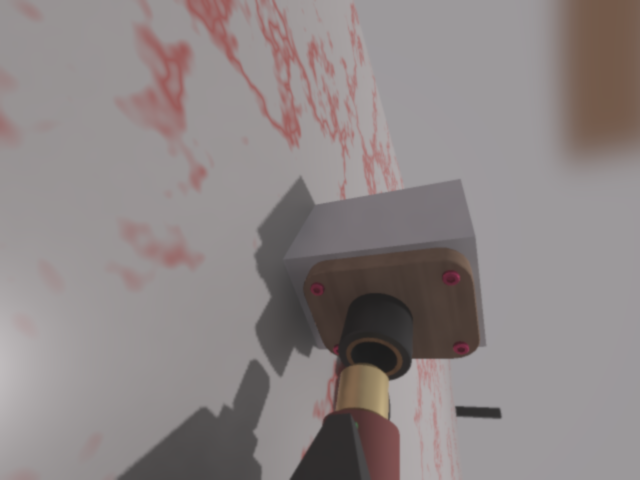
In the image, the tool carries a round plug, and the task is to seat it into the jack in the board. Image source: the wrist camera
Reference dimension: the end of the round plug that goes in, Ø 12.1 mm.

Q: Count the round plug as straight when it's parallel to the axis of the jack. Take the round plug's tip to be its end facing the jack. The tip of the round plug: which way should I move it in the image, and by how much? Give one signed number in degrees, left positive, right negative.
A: -4°
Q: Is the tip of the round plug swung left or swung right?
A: It's swung left.
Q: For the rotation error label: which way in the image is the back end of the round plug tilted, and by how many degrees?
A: Right, 4°
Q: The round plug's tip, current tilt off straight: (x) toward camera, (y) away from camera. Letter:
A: x
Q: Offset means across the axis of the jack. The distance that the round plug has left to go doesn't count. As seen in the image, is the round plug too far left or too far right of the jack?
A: Too far left
